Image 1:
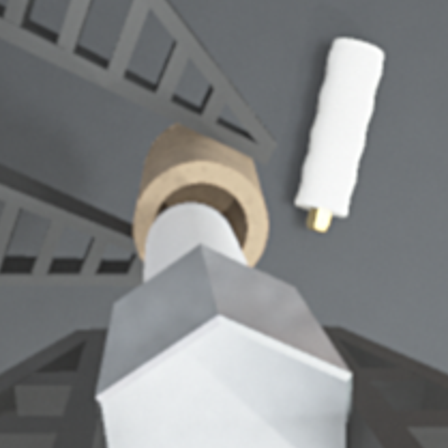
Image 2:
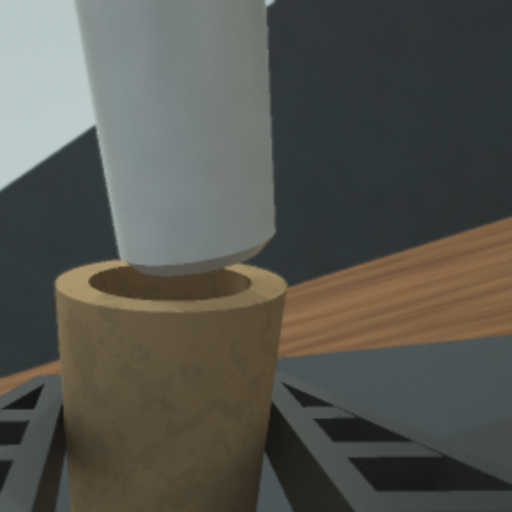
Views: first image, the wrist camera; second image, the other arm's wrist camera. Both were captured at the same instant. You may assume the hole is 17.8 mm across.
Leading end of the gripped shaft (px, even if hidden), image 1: [189, 246]

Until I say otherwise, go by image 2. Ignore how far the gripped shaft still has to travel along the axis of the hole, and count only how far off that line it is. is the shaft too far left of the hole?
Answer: no

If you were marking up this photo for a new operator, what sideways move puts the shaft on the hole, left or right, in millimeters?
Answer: Left, 3 mm

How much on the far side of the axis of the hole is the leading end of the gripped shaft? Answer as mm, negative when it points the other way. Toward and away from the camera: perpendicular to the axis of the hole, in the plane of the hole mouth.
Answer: -1

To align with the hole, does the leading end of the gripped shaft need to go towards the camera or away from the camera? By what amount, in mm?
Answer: 1 mm away
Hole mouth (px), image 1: [200, 230]
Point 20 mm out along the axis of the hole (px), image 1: [202, 277]
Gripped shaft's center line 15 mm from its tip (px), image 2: [178, 93]
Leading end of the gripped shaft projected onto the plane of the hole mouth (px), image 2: [195, 281]
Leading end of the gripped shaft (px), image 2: [197, 256]

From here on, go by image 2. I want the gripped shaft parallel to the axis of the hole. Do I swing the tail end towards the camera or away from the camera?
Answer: Away
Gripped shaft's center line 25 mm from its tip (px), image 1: [196, 286]
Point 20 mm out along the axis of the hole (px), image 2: [176, 62]

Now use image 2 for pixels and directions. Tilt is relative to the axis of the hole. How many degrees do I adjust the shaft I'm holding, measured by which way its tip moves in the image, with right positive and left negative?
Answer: -9.7°

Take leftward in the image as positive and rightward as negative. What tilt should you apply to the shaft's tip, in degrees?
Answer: 9.7°
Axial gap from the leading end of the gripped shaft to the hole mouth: 3 mm
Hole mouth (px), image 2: [169, 279]
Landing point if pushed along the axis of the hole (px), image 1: [189, 241]

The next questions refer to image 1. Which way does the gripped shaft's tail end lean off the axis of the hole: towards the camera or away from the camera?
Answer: Towards
